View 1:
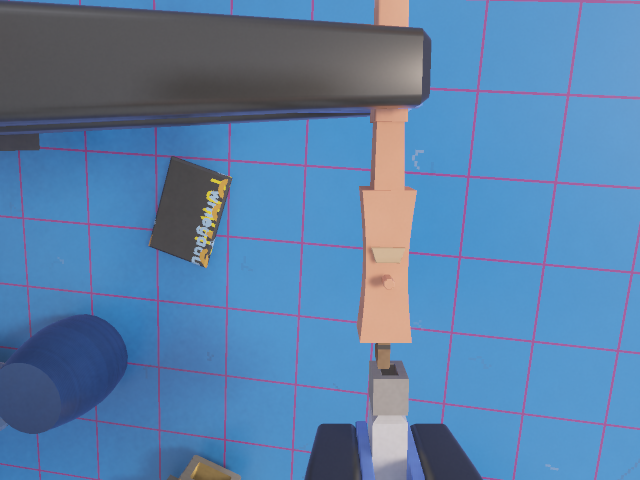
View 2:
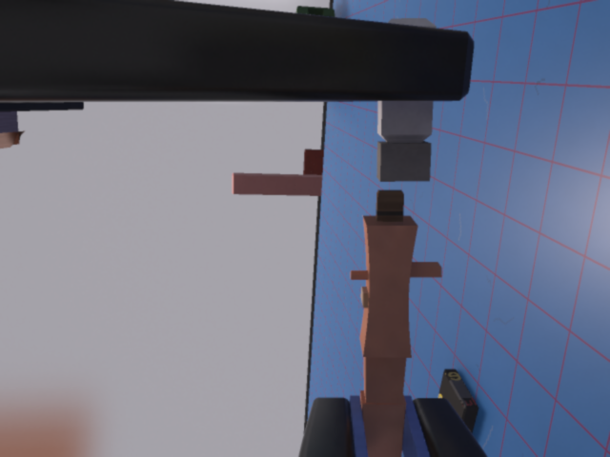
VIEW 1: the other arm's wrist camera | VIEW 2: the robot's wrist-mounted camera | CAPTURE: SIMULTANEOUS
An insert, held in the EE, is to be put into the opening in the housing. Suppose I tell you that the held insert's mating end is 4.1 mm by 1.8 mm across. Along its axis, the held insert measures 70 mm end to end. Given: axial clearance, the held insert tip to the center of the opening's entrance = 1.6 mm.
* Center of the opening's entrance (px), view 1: (388, 369)
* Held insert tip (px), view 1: (382, 364)
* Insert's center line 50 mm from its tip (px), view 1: (390, 19)
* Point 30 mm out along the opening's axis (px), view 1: (392, 176)
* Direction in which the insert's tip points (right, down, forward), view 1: [0.00, 0.99, 0.17]
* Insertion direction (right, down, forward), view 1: [0.00, 0.99, 0.16]
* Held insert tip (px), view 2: (390, 190)
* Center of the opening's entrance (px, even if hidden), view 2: (402, 179)
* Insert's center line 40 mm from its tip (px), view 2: (382, 417)
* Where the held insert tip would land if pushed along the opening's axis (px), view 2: (390, 180)
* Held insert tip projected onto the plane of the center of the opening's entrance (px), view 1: (381, 374)
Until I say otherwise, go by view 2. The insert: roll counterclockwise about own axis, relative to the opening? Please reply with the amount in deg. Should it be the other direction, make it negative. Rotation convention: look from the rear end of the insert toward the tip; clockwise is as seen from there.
0
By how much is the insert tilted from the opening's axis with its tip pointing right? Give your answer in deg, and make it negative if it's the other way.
1
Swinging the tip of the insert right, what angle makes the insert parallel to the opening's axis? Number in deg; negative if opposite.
-1
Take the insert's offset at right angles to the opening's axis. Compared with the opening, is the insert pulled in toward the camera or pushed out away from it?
Pulled in
